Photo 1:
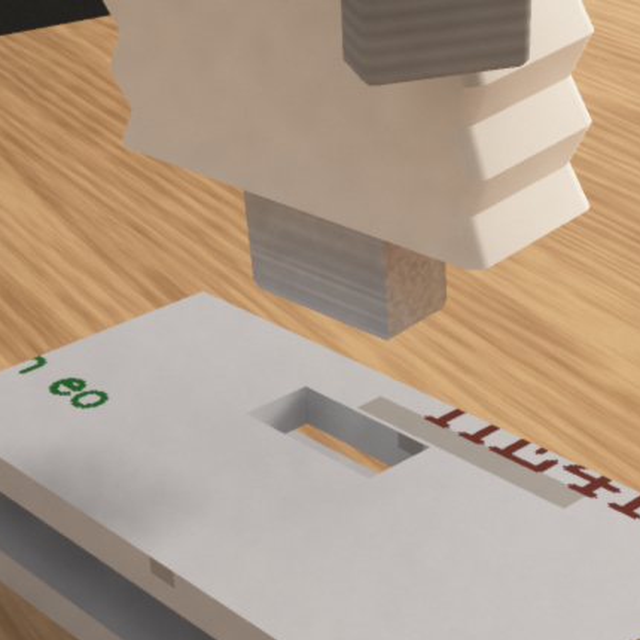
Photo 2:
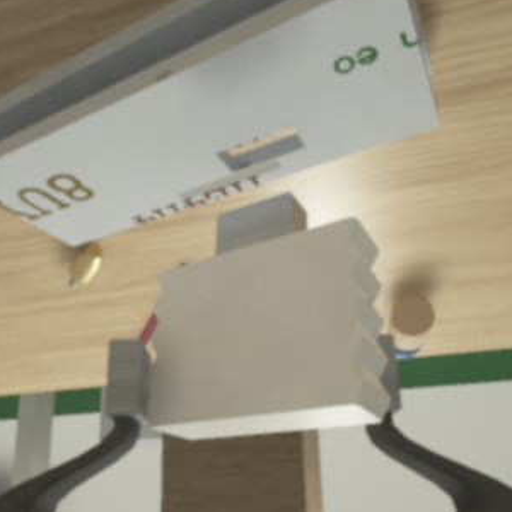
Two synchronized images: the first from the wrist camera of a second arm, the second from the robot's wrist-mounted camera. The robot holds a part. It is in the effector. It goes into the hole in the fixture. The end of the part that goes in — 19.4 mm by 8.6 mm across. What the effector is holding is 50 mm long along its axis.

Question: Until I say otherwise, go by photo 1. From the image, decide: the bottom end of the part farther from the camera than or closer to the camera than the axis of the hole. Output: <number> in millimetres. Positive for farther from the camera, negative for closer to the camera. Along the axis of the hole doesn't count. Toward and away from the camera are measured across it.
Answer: 0.3

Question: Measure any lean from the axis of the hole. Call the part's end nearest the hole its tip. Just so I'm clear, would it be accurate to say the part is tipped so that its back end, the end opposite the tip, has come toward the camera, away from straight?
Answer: Yes

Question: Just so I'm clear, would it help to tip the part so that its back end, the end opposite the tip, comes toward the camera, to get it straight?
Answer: No

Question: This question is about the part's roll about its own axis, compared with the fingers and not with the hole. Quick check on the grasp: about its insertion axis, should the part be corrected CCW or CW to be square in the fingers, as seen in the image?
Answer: CW

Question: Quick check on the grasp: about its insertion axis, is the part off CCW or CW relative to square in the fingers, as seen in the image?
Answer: CCW

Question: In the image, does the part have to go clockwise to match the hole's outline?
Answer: Yes.

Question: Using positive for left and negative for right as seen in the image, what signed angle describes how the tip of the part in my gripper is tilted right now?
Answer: -3°

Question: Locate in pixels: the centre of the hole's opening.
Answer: x=335, y=430

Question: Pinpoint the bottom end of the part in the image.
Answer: x=348, y=298

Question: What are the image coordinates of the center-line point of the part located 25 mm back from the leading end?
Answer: x=330, y=60

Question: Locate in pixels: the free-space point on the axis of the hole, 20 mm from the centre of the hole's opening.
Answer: x=330, y=258

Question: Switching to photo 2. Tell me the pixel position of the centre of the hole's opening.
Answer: x=260, y=150

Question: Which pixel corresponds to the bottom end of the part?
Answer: x=261, y=211

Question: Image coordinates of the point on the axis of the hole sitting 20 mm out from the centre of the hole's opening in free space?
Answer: x=263, y=225

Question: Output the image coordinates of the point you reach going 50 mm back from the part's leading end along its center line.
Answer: x=260, y=424

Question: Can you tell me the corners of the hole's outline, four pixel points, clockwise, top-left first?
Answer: x=214, y=153, x=291, y=124, x=306, y=147, x=233, y=172

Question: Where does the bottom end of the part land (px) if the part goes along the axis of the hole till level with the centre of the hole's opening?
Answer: x=259, y=155

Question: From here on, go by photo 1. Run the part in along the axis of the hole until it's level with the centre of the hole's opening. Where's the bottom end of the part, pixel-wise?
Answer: x=352, y=428
